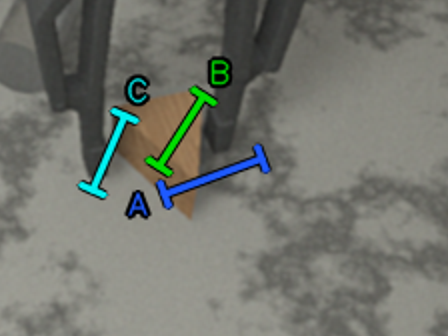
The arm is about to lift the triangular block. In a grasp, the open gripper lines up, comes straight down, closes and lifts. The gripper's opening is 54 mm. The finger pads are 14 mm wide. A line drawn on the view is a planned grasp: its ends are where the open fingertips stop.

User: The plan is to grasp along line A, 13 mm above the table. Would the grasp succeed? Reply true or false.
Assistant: true
